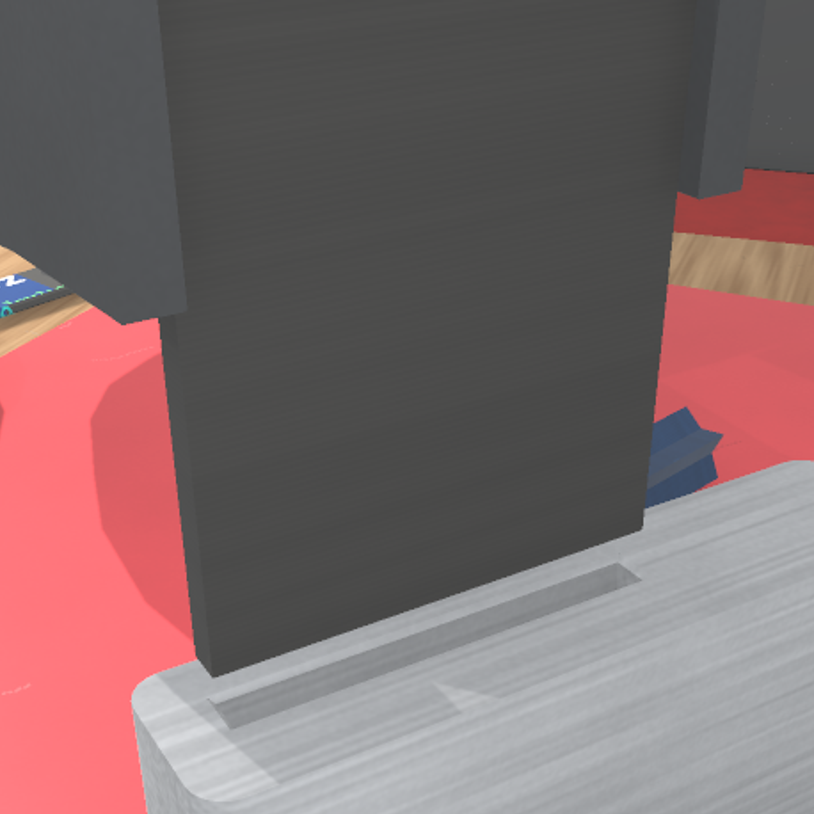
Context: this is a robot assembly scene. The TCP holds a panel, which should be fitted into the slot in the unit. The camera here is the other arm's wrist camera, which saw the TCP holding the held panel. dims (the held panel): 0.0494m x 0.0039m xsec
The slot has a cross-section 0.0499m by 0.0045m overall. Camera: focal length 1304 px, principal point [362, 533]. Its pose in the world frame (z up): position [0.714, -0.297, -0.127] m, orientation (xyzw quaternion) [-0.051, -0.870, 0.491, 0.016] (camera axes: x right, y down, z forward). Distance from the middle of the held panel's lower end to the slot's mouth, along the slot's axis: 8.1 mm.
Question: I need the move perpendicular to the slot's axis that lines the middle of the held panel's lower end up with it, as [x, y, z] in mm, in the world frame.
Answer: [-1.6, -3.8, 0.0]
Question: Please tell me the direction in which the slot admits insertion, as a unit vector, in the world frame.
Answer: [0.00, 0.00, -1.00]
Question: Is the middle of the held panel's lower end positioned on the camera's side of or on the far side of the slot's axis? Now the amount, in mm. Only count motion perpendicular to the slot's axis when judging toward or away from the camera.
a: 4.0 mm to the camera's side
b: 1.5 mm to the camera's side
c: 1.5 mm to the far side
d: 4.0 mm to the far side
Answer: a
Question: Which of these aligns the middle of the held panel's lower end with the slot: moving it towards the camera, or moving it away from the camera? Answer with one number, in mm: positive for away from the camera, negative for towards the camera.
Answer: 4.0
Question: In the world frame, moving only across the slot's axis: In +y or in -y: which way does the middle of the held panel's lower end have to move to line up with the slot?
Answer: -y
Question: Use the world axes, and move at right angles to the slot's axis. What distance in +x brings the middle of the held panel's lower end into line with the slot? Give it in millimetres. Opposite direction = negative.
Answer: -1.6
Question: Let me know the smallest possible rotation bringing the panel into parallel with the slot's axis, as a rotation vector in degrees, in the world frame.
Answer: [0, 0, 0]
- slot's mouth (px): [442, 633]
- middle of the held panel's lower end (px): [433, 590]
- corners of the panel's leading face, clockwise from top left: [195, 657], [618, 515], [642, 531], [212, 680]
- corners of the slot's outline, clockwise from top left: [215, 698], [618, 557], [643, 575], [234, 723]
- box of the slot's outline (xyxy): [215, 557, 643, 723]
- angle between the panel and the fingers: 90°
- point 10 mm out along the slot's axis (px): [443, 552]
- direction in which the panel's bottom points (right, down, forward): [0.02, 0.86, 0.52]
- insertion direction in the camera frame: [0.02, 0.86, 0.52]
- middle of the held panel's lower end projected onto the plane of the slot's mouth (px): [433, 656]
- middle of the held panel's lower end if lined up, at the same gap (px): [443, 568]
